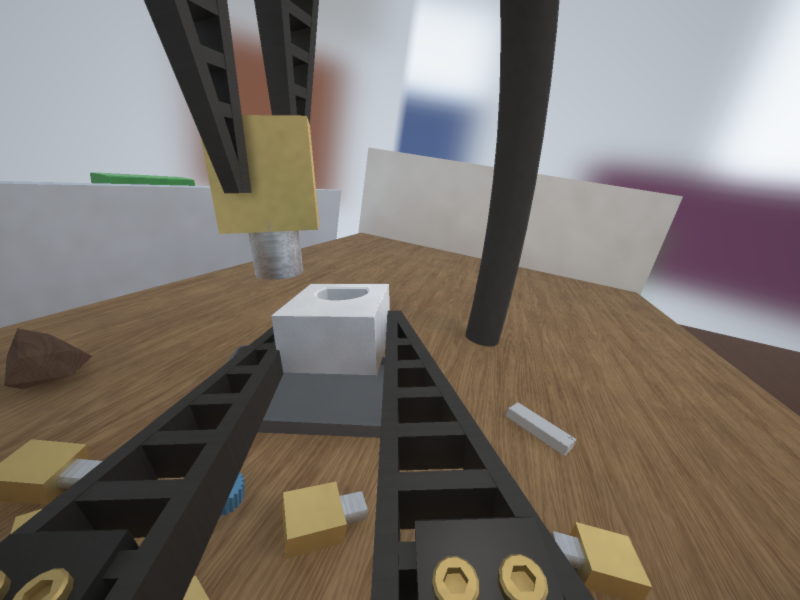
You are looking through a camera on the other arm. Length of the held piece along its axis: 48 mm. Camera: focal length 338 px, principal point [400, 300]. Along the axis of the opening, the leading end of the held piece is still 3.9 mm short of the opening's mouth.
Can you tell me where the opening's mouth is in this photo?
[342, 291]

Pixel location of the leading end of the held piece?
[280, 274]

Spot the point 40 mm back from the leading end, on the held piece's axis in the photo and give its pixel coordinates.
[262, 149]

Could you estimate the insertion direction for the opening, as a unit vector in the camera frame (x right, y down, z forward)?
[0.02, 0.95, 0.32]

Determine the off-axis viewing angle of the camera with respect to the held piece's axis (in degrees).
77.1°

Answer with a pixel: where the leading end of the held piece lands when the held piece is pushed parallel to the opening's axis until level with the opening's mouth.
[281, 284]

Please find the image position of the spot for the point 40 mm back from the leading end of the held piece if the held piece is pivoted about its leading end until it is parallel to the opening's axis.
[262, 149]

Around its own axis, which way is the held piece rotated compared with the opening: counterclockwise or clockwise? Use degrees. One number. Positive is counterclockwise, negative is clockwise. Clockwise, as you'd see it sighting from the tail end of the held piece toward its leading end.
16.4

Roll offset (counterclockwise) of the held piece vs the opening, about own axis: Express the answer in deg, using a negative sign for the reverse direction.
16.4

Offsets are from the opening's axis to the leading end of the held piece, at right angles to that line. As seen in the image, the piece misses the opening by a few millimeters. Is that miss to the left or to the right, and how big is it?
To the left, 19.6 mm

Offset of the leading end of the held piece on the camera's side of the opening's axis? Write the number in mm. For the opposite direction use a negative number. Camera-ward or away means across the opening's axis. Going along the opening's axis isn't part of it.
-15.9
